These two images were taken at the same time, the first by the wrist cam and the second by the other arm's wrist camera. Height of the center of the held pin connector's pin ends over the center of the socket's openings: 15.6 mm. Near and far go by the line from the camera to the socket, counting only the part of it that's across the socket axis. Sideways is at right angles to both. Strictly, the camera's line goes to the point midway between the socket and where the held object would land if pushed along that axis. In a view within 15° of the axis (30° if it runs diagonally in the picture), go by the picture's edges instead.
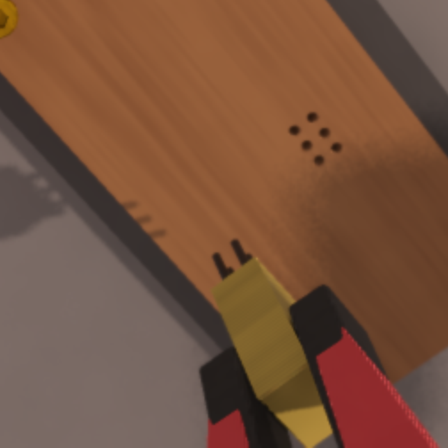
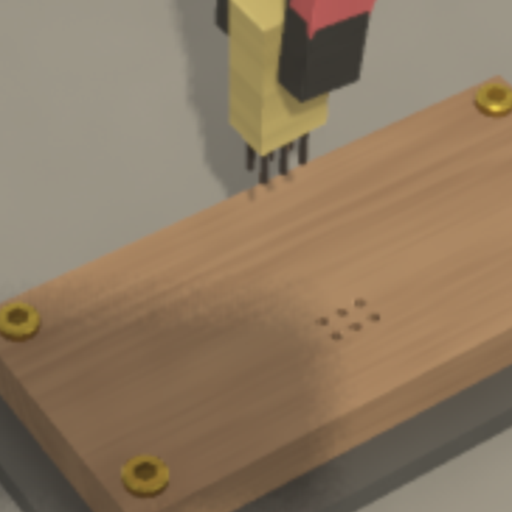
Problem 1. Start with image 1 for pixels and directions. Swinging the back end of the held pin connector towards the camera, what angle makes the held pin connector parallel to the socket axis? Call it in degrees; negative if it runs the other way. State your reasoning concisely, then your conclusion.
Leading end at (238, 264)
30 mm back along its center line: (304, 398)
If it were straight, that would be at (289, 392)
The difference has a component of 13.1 px further from the camera
At about 6.55 px/mm, that's 13.1 / 6.55 = 2.0 mm
Its back end leans asin(2.0 / 30) = 4° that way, so its leading end points nearer to the camera
=> 4
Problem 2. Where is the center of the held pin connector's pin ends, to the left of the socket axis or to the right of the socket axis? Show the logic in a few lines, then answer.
Leading end at (238, 264), socket at (315, 139)
Gap along the axis ≈ 15.6 mm
Pushed straight in, it lands at (218, 213)
Its miss has a component of 119.6 px to the left
Scale that way ≈ 6.17 px/mm
Offset = 119.6 / 6.17 = 19.4 mm
=> left
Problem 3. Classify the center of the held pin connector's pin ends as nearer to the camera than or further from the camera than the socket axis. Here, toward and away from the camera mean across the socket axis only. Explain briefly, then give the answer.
Image 1: leading end at (238, 264), socket at (315, 139)
Image 2: leading end at (276, 164), socket at (348, 318)
Let g be the gap along the axis, d the offset away from image 1's camera, and s the offset to the right in image 1
s ≈ -19.4 mm
In image 1 it looks 9.9 mm out along the axis: 0.5 g + 0.86 d + 0.09 s = 9.9
In image 2 it looks 21.1 mm out along the axis: 0.68 g - 0.38 d - 0.62 s = 21.1
Solving: g = 15.8 mm, d = 4.4 mm
=> further
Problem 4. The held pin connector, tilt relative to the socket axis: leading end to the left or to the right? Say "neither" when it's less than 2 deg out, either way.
left
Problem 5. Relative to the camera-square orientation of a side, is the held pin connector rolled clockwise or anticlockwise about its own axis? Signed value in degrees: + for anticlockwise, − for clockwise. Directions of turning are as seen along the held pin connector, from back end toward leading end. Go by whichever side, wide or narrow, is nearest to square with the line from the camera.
14
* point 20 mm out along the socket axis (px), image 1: (353, 199)
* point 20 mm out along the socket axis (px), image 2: (362, 222)
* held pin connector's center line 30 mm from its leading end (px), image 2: (281, 5)
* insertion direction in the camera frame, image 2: [-0.02, 0.54, 0.84]
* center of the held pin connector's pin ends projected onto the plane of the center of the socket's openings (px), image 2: (269, 240)
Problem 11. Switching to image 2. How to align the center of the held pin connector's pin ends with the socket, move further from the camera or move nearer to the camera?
nearer
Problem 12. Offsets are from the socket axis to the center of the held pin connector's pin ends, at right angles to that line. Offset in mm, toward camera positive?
-14.7 mm
